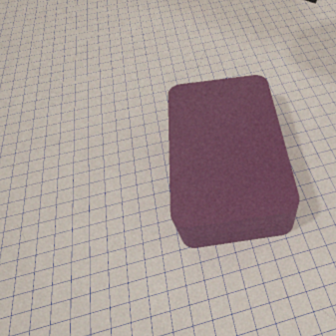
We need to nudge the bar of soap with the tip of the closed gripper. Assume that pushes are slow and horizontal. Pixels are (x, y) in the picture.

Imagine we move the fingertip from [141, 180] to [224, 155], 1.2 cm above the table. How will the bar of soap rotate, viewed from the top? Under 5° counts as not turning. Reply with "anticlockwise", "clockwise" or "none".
none
